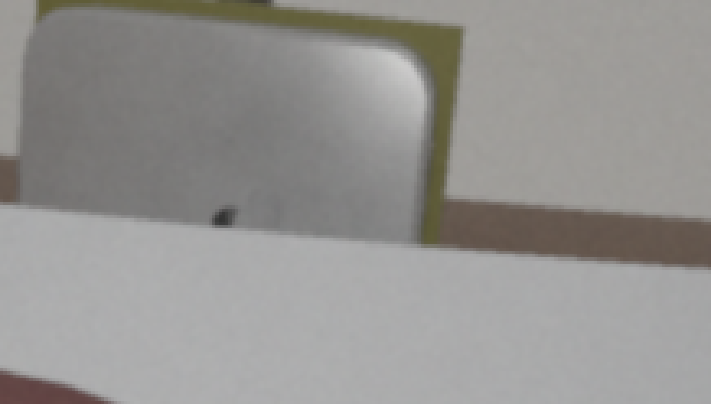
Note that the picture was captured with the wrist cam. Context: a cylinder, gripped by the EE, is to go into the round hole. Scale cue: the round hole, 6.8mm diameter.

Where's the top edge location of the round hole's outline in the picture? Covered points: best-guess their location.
(230, 206)
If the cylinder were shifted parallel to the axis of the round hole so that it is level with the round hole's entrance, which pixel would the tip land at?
(295, 178)
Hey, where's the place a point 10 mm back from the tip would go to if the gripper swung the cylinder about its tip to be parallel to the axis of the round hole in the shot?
(246, 224)
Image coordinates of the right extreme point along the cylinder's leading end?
(283, 208)
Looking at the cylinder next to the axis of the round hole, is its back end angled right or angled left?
right
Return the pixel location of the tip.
(263, 208)
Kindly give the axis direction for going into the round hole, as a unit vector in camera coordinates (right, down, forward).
[0.13, -0.14, 0.98]
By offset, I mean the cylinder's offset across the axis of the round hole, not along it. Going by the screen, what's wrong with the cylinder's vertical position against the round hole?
It's high
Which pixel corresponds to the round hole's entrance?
(230, 226)
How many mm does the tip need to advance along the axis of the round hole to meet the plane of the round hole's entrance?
23 mm
